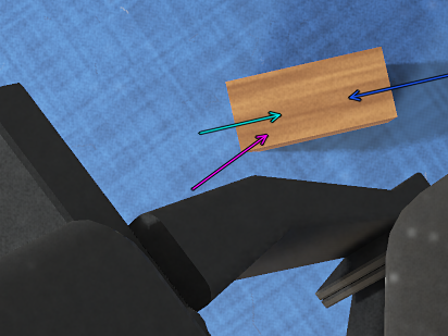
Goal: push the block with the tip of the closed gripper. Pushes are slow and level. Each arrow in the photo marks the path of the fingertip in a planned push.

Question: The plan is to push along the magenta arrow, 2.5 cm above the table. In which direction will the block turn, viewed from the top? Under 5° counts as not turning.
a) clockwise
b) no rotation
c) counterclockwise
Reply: b
